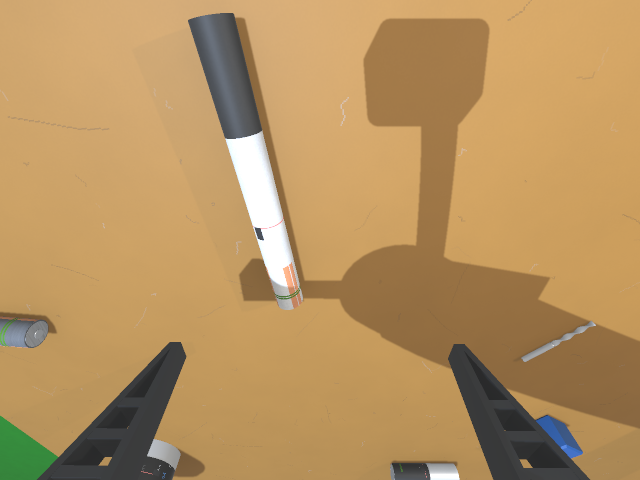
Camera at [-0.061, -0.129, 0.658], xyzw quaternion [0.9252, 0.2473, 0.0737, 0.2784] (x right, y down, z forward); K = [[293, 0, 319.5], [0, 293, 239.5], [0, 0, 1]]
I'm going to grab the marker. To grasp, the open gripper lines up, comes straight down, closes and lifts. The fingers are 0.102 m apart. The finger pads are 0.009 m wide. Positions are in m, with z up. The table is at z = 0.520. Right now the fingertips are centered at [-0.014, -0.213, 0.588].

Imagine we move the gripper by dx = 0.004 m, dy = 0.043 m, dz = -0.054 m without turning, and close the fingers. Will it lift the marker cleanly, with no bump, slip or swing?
No
